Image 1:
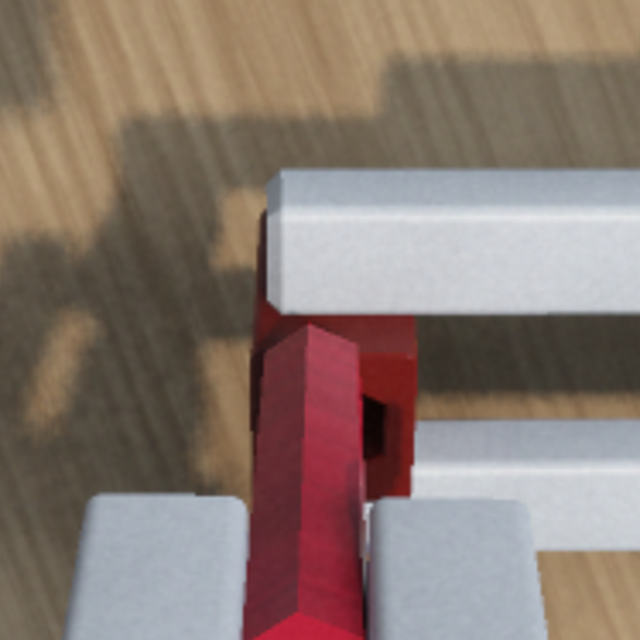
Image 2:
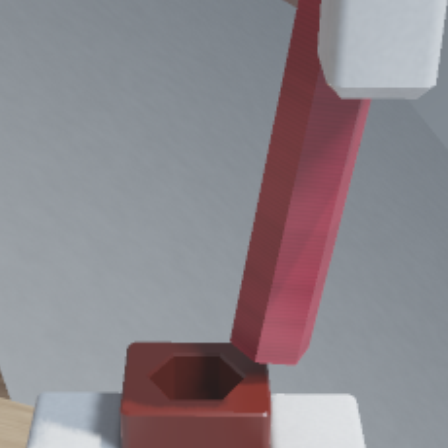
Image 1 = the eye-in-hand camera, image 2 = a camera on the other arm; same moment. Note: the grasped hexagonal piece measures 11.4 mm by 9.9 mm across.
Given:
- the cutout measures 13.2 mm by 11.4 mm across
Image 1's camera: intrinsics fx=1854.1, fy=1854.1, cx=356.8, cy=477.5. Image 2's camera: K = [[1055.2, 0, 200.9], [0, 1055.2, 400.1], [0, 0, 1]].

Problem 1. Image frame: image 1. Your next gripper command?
Swing the grasped hexagonal piece's rear end 8.6° farther from the camera, pivoting on its tip. Roll it 6.6° clockwise, as seen from its rear end. Move the grasped hexagonal piece 2.2 mm right and 10.2 mm farther from the camera. Then guide it straight in.
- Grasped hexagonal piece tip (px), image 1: (313, 372)
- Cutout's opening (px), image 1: (332, 431)
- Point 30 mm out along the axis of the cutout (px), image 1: (333, 601)
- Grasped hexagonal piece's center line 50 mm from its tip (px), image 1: (306, 615)
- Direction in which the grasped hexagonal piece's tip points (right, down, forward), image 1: [-0.01, -0.46, 0.89]
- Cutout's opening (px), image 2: (196, 375)
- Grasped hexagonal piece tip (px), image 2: (269, 344)
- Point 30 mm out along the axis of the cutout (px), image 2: (197, 173)
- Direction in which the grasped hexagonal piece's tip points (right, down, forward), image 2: [-0.16, 0.82, 0.56]
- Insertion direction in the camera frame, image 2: [-0.01, 0.82, 0.57]
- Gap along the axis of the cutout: 3.8 mm
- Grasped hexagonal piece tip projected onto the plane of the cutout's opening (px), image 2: (268, 367)
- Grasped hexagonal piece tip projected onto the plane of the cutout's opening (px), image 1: (313, 354)
